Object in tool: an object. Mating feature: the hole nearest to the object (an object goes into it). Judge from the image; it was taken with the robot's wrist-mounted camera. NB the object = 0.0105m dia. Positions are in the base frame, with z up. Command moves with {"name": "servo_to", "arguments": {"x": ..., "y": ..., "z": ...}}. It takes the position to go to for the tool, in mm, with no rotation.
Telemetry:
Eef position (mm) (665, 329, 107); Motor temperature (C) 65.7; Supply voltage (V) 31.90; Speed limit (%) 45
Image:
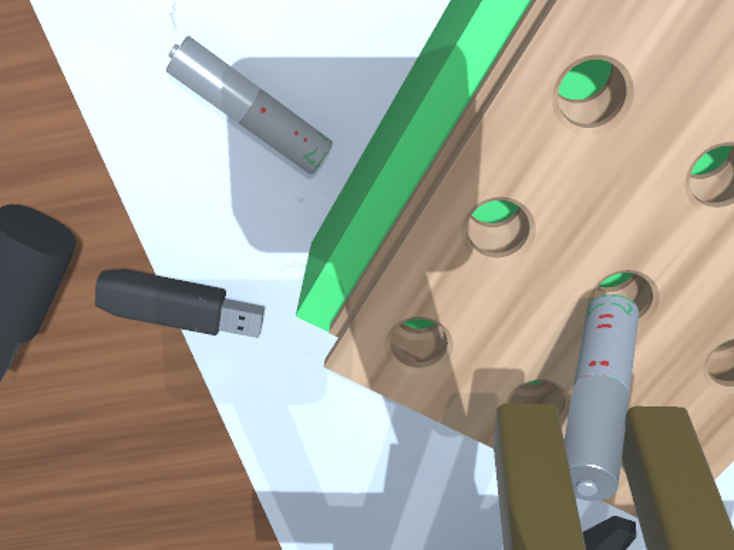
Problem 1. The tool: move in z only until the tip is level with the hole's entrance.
{"name": "servo_to", "arguments": {"x": 665, "y": 329, "z": 96}}

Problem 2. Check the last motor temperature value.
65.7 C

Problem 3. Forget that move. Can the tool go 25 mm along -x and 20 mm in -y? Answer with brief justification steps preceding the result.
Now at (665, 329, 107)
Move by (-25, -20, 0)
x: 665 - 25 = 640
y: 329 - 20 = 309
z: 107 + 0 = 107
=> {"name": "servo_to", "arguments": {"x": 640, "y": 309, "z": 107}}
